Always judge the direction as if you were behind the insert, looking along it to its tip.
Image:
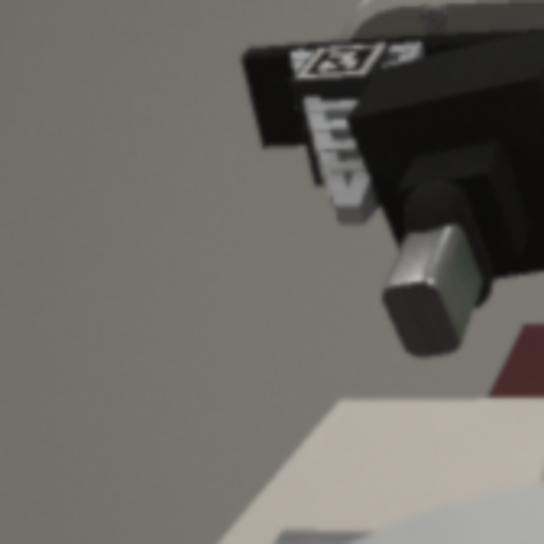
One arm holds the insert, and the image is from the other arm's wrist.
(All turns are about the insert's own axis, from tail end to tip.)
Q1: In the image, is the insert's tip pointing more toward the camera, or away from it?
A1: toward

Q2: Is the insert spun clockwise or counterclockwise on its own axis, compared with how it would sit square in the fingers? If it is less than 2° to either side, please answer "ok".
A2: clockwise

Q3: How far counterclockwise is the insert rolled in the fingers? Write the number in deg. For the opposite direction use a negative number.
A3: -10
